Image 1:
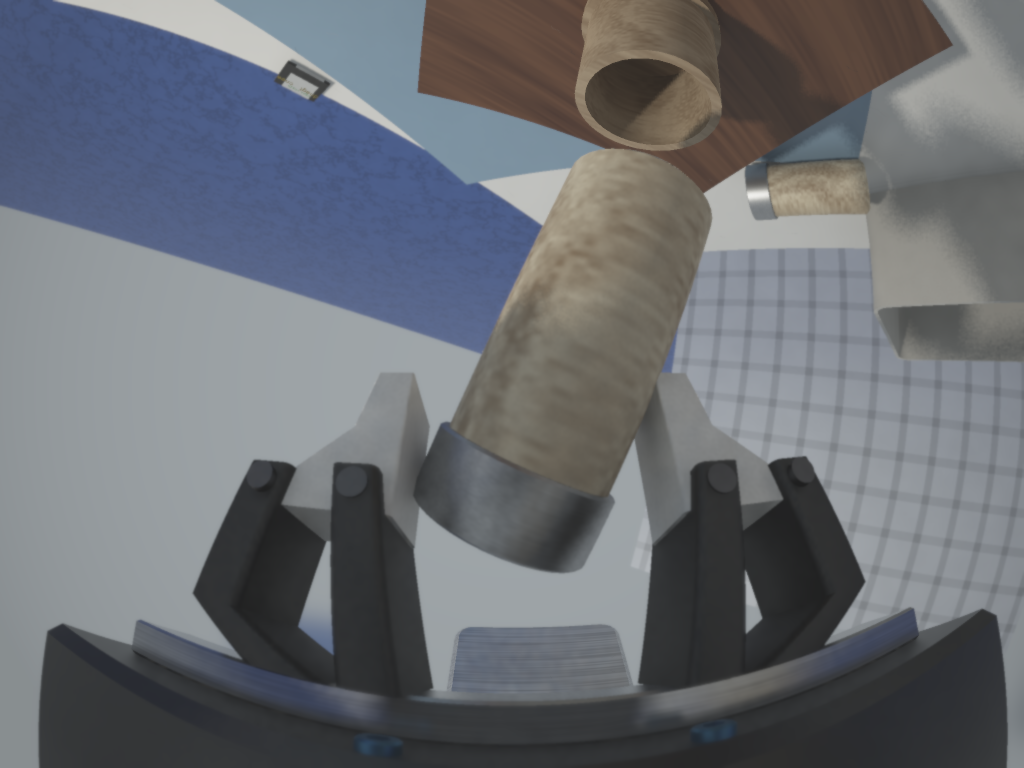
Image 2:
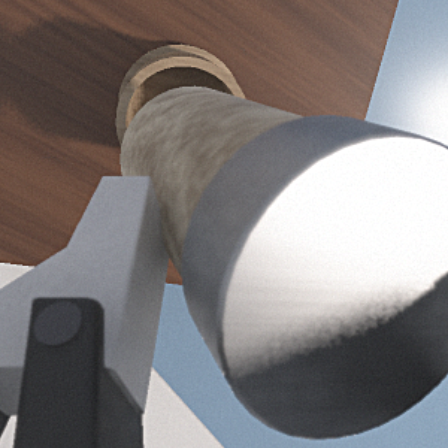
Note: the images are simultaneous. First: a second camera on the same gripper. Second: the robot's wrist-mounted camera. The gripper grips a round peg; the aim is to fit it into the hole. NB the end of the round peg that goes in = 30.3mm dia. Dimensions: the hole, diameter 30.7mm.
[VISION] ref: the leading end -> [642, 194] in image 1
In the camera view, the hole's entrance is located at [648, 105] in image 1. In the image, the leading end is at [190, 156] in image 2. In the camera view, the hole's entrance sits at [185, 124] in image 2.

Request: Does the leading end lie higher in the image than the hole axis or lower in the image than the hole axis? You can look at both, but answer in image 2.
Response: lower
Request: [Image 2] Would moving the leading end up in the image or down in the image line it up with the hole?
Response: up
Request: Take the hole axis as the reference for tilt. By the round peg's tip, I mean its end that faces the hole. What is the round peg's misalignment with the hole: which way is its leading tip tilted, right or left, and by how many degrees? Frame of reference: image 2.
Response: Left, 13 degrees
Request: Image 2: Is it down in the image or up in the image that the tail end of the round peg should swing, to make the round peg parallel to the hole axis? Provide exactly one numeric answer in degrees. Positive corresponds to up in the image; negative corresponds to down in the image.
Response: -1
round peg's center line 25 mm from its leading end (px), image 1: [600, 297]
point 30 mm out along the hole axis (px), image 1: [639, 204]
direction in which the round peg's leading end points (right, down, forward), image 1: [0.41, -0.91, 0.06]
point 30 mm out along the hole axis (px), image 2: [190, 149]
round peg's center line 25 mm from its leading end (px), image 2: [228, 185]
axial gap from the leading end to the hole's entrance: 28.6 mm
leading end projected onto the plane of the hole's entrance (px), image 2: [185, 132]
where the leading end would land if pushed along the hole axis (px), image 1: [649, 100]
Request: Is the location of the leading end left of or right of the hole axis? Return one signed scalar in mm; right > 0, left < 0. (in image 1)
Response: 0.4
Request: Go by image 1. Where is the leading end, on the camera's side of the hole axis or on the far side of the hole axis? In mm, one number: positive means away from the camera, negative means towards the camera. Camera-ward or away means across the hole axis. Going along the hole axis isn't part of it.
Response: -1.9
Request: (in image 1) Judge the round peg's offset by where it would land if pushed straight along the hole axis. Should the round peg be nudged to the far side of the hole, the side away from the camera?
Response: Yes
